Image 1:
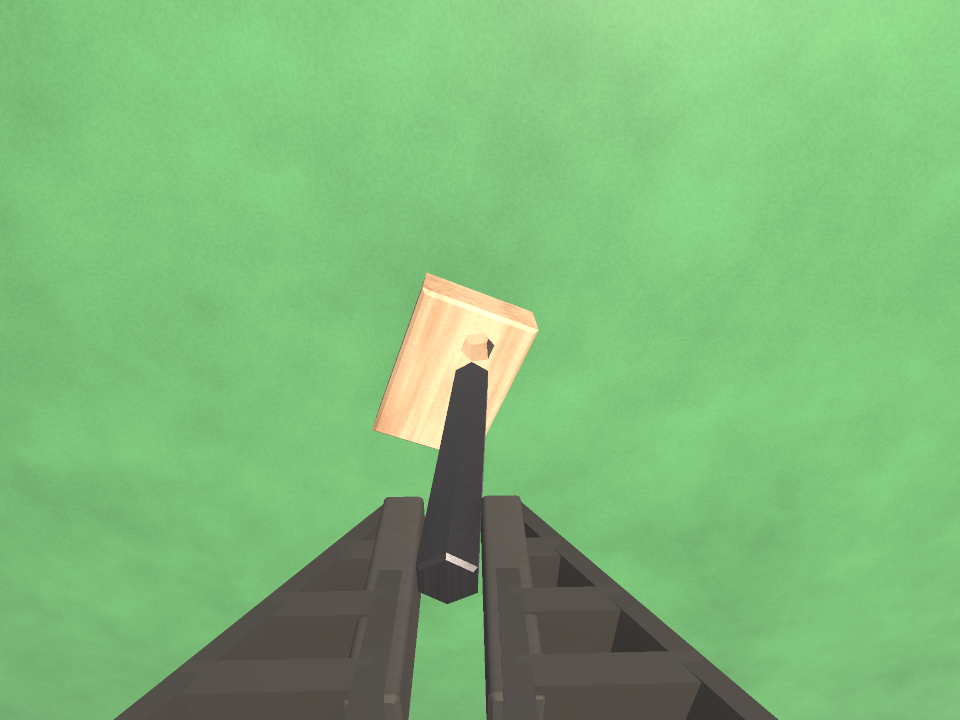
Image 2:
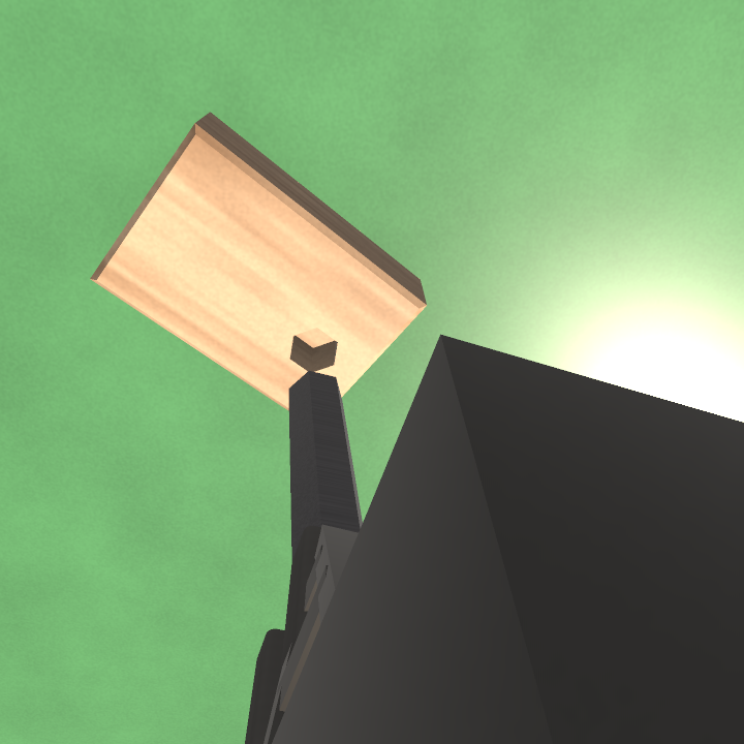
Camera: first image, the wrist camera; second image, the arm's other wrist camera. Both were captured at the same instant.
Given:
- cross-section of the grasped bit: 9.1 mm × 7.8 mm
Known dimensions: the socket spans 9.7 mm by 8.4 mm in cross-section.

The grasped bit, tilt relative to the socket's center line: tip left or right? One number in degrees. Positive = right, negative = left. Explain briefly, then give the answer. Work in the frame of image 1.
Tip at (472, 377)
50 mm back along its center line: (453, 529)
If it were straight, that would be at (473, 549)
The difference has a component of 19.9 px left
At about 6.86 px/mm, that's 19.9 / 6.86 = 2.9 mm
Its back end leans asin(2.9 / 50) = 3° that way, so its tip points right
Answer: 3

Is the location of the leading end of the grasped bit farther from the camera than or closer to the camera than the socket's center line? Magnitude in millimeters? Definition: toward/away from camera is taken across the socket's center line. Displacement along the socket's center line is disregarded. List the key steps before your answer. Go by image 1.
Image 1: tip at (472, 377), socket at (477, 347)
Image 2: tip at (315, 393), socket at (313, 350)
Let g be the gap along the axis, d the offset away from image 1's camera, and s the offset to the right in image 1
s ≈ -1.6 mm
In image 1 it looks 7.4 mm out along the axis: 0.45 g + 0.89 d + 0.01 s = 7.4
In image 2 it looks 6.8 mm out along the axis: 0.45 g - 0.14 d + 0.88 s = 6.8
Solving: g = 18.0 mm, d = -0.8 mm
Answer: closer, 0.8 mm

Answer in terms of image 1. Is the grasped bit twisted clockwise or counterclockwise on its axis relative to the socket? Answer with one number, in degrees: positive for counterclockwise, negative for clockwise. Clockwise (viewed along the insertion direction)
22

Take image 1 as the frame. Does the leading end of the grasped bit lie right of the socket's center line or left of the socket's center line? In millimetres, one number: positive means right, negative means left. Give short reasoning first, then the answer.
Tip at (472, 377), socket at (477, 347)
Gap along the axis ≈ 18.1 mm
Pushed straight in, it lands at (471, 345)
Its miss has a component of 5.8 px left
Scale that way ≈ 3.55 px/mm
Offset = 5.8 / 3.55 = 1.6 mm
Answer: -1.6

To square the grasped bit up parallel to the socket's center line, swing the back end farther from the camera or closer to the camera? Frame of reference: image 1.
farther

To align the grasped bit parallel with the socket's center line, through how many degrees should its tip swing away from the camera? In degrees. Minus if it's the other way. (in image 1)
-5
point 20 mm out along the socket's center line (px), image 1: (478, 384)
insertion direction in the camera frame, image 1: [-0.02, -0.47, 0.88]
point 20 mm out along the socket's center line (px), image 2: (307, 406)
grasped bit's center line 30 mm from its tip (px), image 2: (326, 507)
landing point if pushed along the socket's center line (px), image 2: (320, 344)

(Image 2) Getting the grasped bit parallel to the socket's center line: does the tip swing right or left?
right

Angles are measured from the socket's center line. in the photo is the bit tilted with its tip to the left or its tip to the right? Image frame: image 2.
left

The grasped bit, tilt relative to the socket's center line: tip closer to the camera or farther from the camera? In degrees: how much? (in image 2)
farther, 3°

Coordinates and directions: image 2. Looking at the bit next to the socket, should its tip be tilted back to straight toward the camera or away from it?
Its tip should be tilted back toward the camera.
